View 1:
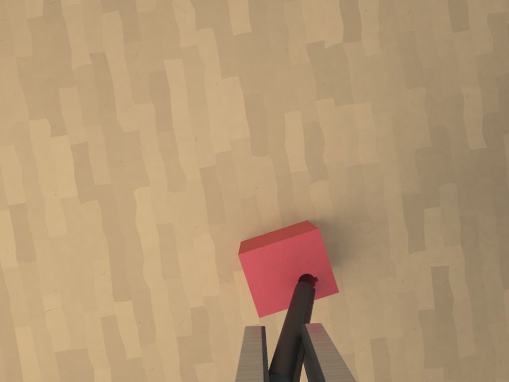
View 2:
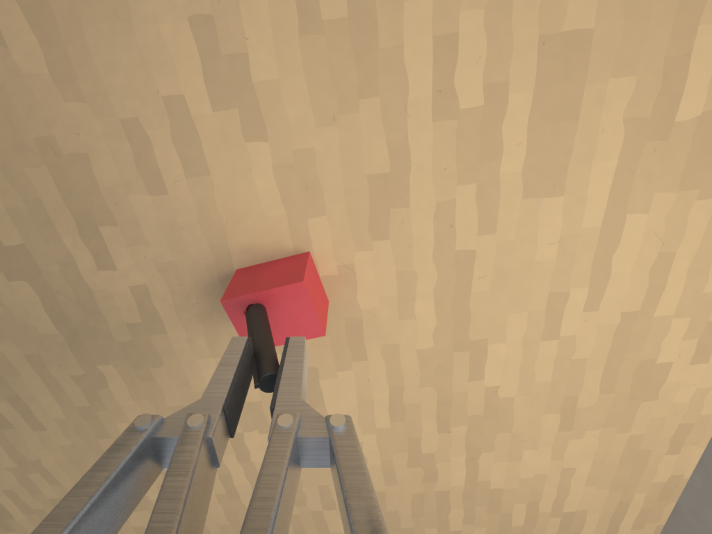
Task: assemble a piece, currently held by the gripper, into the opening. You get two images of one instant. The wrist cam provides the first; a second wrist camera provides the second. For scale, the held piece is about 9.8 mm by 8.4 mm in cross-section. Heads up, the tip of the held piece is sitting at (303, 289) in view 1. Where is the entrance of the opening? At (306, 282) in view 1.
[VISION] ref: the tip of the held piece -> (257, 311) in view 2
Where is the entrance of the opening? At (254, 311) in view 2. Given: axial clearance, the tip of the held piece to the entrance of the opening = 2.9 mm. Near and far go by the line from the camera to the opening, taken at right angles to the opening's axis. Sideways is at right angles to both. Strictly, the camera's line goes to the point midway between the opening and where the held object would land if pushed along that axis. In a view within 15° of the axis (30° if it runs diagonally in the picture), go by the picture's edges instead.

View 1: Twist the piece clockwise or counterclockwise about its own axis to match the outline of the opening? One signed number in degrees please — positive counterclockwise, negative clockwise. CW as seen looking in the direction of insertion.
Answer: 16
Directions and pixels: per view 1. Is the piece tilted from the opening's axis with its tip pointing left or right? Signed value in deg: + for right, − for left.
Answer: 20
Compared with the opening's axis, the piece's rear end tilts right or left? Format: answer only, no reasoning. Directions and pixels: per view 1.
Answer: Left
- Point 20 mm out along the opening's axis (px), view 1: (315, 299)
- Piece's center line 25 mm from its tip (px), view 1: (295, 321)
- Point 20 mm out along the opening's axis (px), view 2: (244, 338)
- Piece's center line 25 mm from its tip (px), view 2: (262, 338)
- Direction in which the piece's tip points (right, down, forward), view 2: [-0.31, -0.35, 0.88]
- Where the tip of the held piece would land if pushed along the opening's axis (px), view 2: (258, 307)
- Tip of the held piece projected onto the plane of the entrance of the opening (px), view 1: (302, 286)
